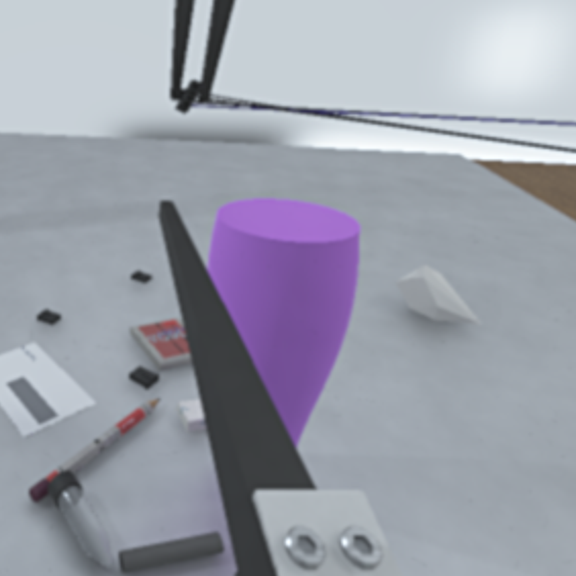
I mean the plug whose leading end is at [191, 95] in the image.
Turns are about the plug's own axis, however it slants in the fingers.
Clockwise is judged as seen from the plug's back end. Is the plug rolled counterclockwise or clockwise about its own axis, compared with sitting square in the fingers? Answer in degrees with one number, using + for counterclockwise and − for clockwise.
21
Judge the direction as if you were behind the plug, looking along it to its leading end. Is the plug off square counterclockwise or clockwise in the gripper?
counterclockwise
